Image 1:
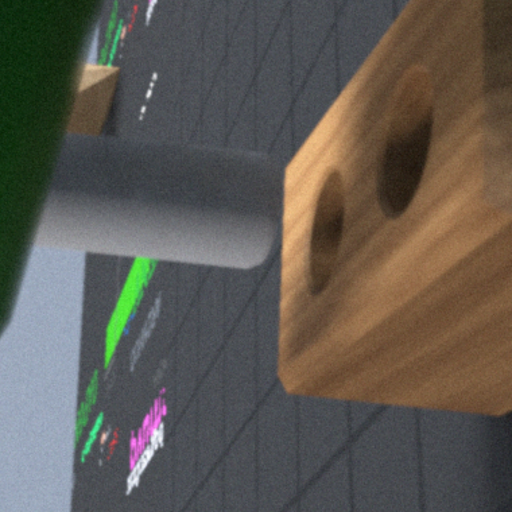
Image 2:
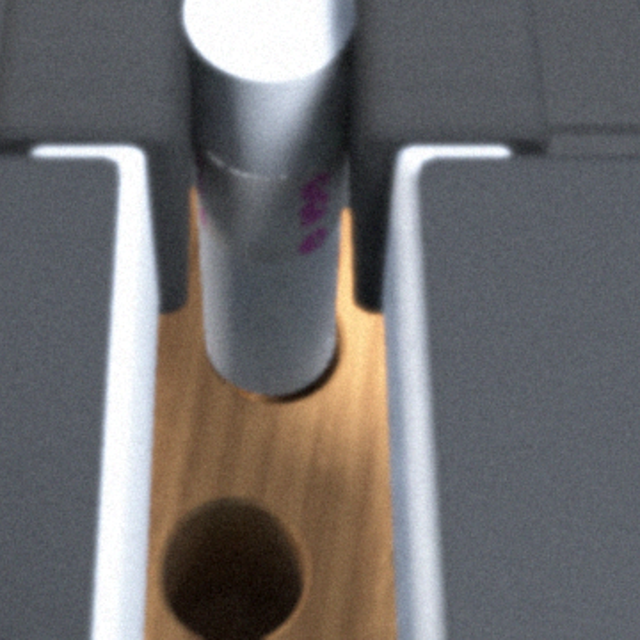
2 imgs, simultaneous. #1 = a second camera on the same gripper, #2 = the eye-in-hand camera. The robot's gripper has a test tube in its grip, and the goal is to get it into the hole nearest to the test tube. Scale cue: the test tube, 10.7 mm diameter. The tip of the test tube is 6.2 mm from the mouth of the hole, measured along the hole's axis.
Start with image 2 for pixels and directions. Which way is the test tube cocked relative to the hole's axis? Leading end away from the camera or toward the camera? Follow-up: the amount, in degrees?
1 degree away
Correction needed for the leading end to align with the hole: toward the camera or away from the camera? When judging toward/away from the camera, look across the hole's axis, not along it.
Away
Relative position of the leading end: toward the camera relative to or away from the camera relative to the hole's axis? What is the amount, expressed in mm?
3 mm toward
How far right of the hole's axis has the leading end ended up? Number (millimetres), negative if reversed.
-1
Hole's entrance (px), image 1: (322, 230)
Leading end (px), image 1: (265, 212)
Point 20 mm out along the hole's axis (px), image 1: (108, 210)
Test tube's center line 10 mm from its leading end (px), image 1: (156, 200)
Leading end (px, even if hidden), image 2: (270, 340)
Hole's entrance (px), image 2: (276, 341)
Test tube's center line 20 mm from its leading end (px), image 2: (270, 216)
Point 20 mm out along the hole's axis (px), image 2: (278, 217)
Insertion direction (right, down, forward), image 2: [0.00, 0.65, 0.76]
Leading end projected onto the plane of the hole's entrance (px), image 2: (269, 375)
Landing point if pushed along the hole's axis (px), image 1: (334, 218)
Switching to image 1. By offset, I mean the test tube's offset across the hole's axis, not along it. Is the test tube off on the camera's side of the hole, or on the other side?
the camera's side
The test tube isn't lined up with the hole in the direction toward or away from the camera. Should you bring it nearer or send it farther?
Farther
